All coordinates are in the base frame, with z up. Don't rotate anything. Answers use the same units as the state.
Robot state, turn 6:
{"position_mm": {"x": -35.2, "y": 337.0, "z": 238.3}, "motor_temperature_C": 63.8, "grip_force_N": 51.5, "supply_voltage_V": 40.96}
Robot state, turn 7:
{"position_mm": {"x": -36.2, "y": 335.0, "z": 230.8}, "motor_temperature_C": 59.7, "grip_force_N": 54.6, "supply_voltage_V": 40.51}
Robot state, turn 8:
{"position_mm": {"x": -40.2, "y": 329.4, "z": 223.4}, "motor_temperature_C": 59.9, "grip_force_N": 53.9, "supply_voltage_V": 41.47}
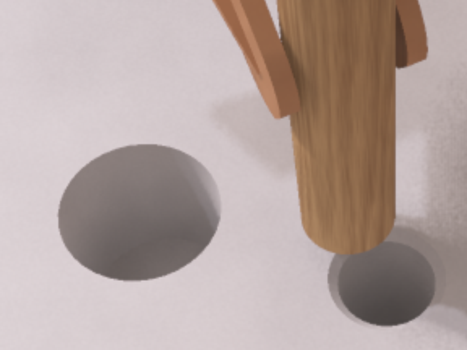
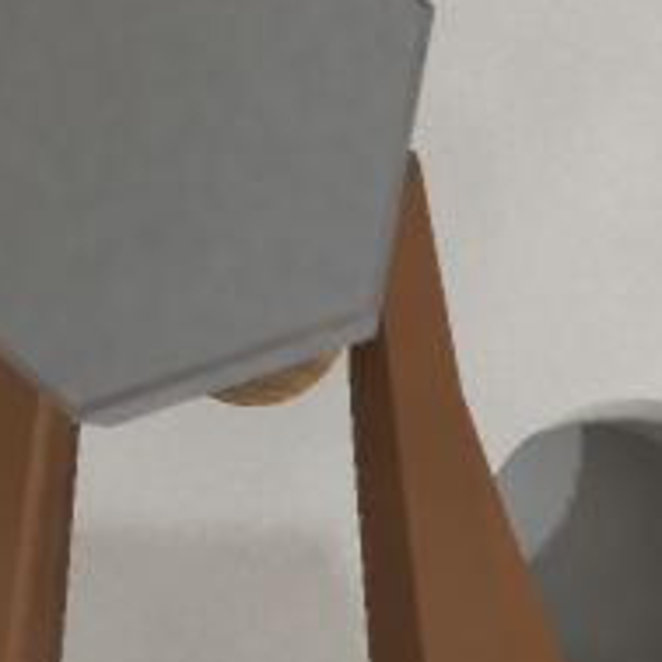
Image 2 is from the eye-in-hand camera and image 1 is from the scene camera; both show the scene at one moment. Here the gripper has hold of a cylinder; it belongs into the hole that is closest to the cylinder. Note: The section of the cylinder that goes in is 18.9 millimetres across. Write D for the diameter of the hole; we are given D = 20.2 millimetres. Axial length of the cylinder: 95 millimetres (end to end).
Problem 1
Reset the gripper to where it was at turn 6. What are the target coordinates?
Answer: {"x": -35.2, "y": 337.0, "z": 238.3}
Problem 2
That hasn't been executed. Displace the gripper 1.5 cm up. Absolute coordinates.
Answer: {"x": -40.2, "y": 329.4, "z": 238.4}
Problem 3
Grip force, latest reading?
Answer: 53.9 N
